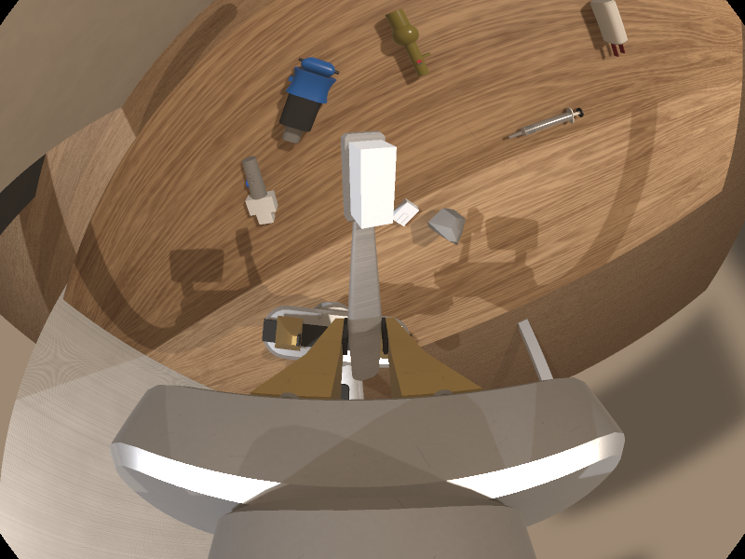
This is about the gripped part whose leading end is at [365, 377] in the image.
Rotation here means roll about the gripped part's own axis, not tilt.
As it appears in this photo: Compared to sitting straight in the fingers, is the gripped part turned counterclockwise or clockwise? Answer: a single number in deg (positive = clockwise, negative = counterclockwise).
-20
